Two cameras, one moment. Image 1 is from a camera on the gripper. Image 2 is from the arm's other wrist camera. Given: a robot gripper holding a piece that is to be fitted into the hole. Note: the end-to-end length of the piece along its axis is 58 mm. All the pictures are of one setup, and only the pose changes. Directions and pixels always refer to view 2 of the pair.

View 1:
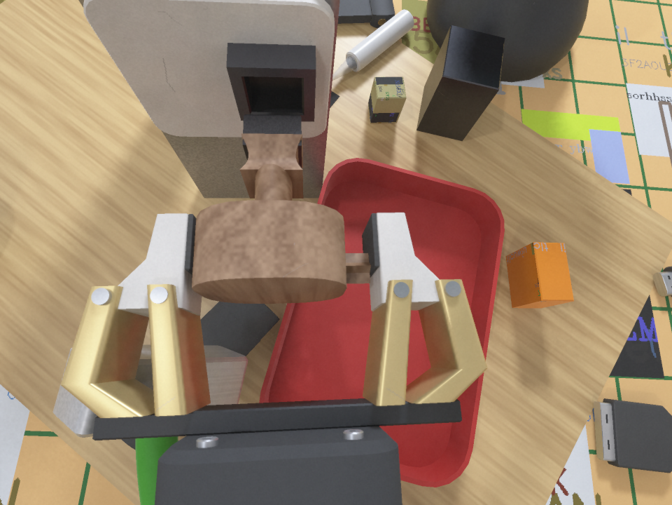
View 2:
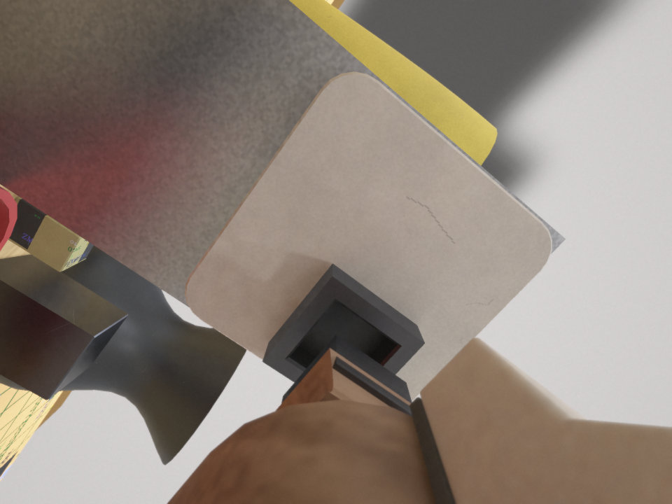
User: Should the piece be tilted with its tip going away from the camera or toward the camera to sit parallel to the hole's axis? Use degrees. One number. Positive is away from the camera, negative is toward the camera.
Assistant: 0
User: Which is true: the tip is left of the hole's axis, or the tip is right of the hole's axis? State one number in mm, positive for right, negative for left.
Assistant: 0.0
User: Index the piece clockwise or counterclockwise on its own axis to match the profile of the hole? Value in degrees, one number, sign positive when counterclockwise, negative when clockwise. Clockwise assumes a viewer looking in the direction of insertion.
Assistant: 0
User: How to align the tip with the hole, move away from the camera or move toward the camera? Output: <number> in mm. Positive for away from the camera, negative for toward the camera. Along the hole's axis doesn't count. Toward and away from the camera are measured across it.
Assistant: 0.0

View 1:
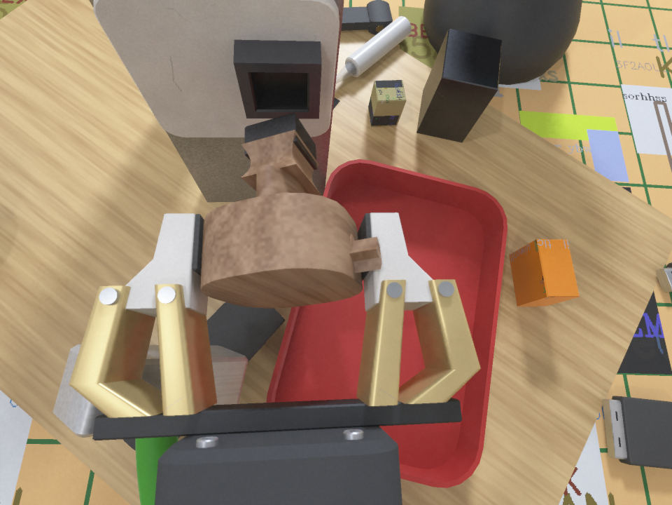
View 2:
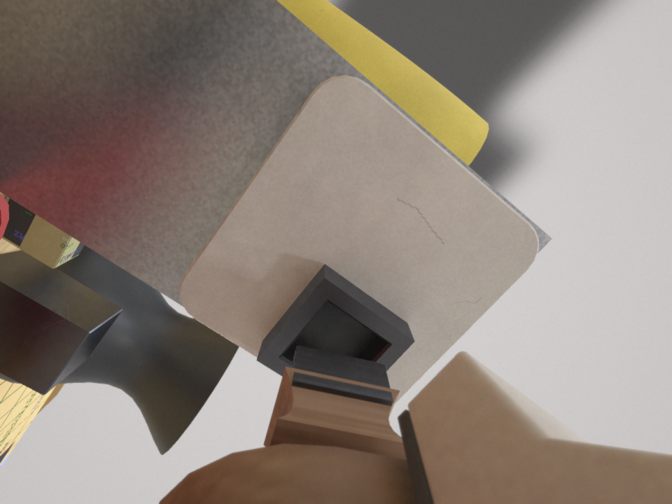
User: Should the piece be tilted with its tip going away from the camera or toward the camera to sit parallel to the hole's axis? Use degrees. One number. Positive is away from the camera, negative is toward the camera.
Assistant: 2
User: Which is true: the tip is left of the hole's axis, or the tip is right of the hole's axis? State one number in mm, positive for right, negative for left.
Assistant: -1.5
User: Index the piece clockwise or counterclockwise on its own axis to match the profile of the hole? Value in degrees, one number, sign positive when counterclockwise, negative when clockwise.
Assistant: -22
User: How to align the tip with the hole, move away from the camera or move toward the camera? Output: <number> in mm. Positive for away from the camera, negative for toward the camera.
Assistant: 1.1

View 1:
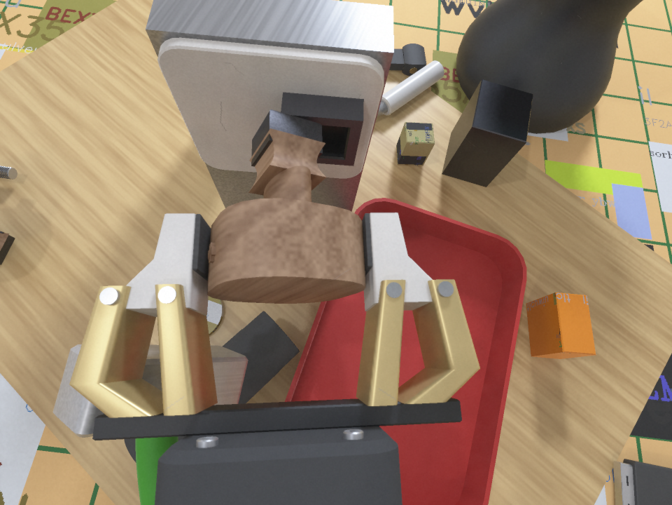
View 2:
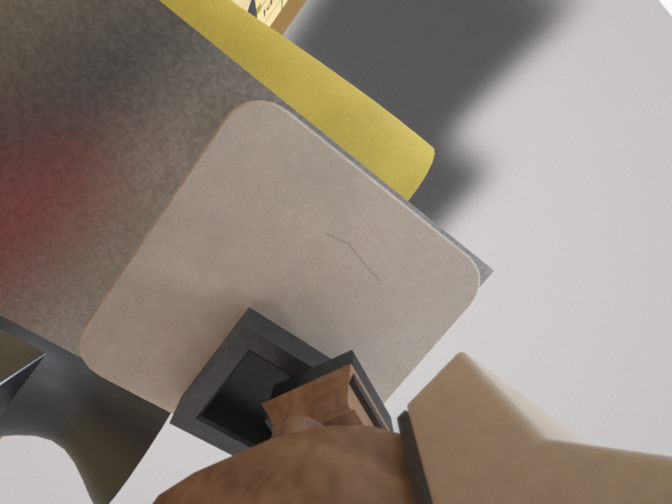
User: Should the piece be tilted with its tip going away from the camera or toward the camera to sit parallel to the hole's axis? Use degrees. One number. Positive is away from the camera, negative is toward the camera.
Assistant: 1
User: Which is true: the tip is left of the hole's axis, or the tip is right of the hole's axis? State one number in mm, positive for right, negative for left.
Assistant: 15.8
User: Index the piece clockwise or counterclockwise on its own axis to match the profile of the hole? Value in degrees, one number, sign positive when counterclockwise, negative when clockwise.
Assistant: 25
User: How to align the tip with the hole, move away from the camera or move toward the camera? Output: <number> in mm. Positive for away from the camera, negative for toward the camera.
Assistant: 3.9

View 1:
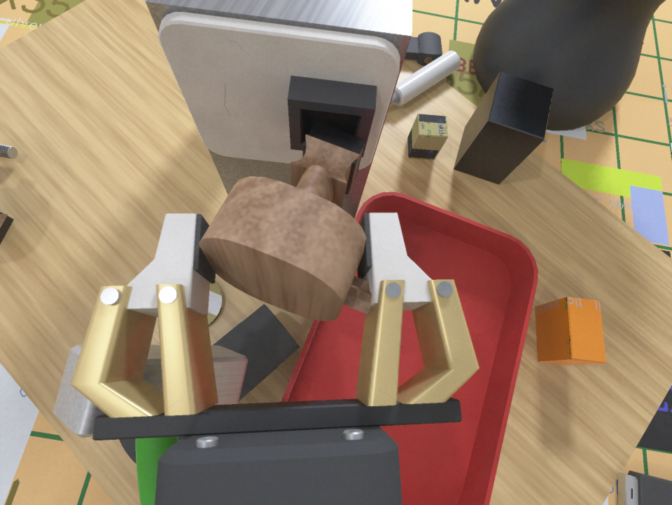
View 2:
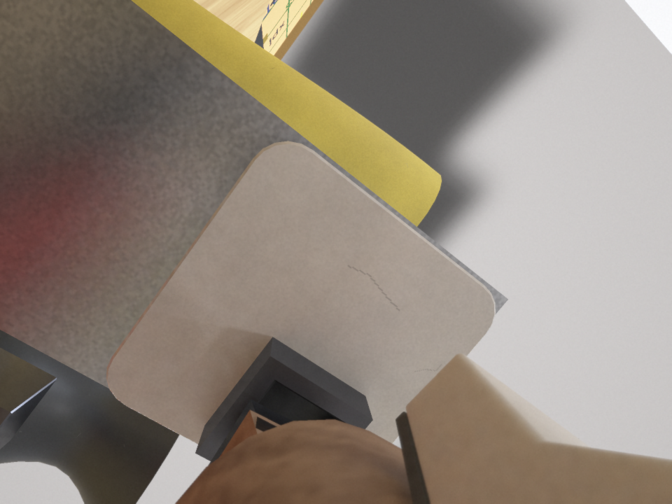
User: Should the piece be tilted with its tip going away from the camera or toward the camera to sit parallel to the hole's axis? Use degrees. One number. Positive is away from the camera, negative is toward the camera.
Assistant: -11
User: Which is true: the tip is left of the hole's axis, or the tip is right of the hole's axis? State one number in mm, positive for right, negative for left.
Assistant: -5.1
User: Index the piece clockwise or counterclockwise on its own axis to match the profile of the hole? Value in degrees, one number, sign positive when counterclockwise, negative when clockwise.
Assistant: 0
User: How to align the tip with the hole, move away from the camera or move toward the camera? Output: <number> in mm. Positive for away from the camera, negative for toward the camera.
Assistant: -1.4
